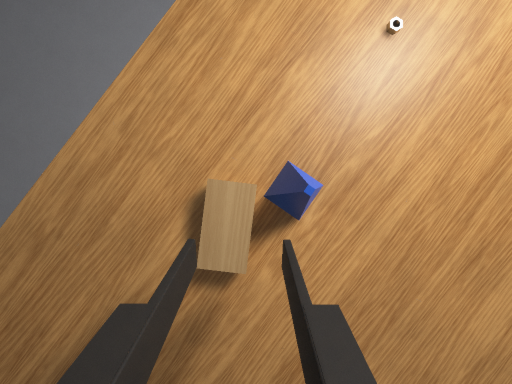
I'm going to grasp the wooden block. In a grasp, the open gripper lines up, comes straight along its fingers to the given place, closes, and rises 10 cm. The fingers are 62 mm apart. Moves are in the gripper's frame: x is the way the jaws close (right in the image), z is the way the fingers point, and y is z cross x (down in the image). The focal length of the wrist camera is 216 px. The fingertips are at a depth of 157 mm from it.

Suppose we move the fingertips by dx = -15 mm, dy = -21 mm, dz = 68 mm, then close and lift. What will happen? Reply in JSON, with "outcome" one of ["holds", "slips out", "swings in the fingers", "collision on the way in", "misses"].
{"outcome": "holds"}
